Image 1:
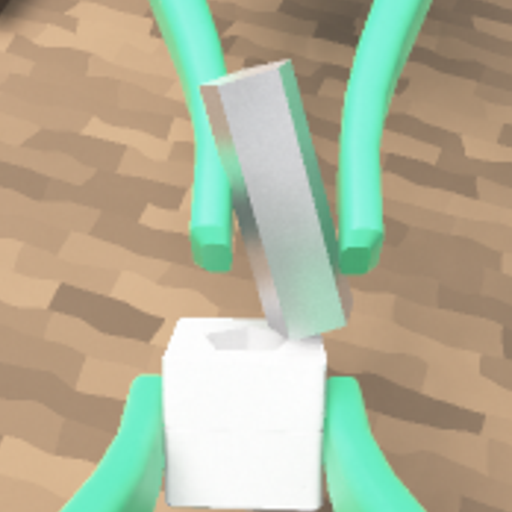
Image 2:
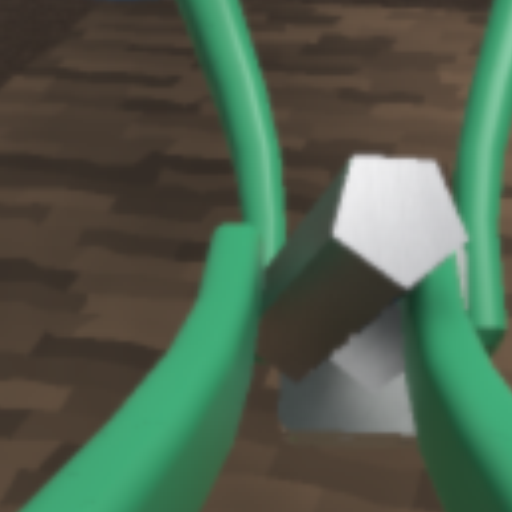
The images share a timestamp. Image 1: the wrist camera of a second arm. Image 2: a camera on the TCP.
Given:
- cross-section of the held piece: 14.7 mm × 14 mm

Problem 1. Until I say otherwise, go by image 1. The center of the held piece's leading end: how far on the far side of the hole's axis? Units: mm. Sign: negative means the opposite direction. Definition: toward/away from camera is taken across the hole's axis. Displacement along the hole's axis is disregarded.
0
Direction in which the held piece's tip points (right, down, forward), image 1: [0.27, 0.92, 0.27]
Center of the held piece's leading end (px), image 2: (293, 324)
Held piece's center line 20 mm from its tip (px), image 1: (281, 205)

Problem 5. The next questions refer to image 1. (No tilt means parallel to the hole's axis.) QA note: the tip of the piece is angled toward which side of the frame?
Right

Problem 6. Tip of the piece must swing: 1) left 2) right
1
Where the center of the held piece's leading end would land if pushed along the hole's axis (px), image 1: (312, 341)
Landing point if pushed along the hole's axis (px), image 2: (294, 329)
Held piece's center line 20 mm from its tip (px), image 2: (338, 277)

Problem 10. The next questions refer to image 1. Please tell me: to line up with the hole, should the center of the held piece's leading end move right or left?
Left

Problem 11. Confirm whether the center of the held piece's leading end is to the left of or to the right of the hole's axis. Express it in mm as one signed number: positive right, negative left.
11
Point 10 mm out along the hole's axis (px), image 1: (247, 280)
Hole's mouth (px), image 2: (374, 332)
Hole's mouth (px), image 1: (246, 339)
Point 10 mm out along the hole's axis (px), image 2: (377, 318)
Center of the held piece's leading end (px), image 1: (313, 319)

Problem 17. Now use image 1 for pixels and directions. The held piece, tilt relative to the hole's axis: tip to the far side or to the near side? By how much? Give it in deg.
6.5° to the far side

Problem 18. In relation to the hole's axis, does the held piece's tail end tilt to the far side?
No
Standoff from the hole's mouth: 4 mm

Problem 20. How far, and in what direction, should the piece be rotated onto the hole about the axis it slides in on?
4.7 degrees clockwise

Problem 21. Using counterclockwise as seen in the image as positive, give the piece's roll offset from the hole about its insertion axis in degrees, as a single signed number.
4.7

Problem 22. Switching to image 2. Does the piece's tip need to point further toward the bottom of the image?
No
